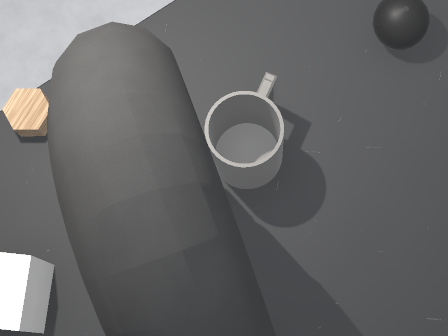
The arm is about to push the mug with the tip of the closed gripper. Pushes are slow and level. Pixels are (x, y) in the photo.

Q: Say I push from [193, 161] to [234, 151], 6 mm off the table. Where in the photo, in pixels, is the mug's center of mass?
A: [248, 138]

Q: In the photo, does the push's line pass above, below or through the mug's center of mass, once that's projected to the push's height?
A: Through it

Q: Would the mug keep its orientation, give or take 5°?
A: Yes.
